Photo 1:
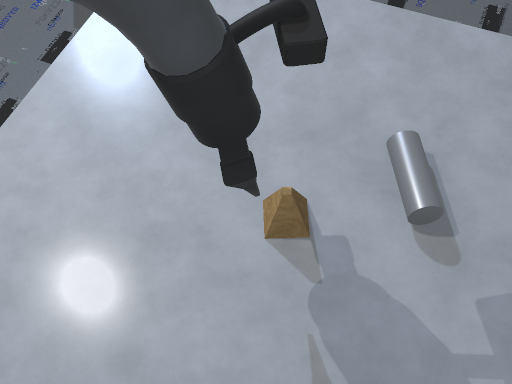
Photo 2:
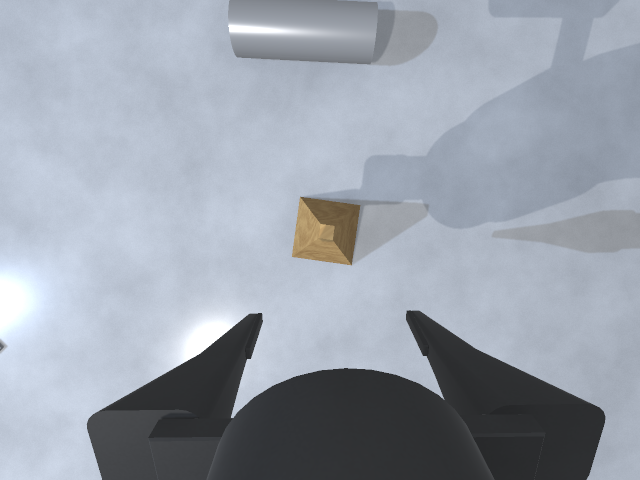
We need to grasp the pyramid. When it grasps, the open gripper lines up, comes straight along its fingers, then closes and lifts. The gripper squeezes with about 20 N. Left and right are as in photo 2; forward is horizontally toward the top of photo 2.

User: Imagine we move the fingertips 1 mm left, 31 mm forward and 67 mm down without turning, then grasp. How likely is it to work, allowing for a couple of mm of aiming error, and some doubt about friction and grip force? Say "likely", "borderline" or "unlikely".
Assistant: borderline
